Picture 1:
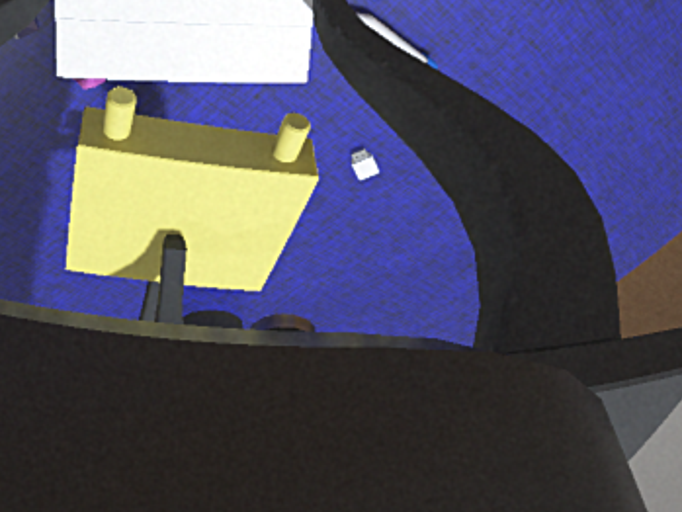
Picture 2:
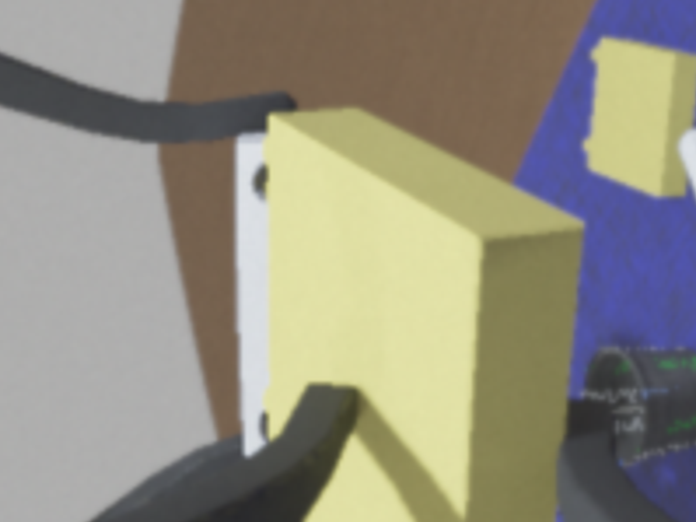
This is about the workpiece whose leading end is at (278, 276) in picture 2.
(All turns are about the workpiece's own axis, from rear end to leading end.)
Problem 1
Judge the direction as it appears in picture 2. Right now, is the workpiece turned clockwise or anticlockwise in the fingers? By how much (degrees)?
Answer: clockwise, 2°
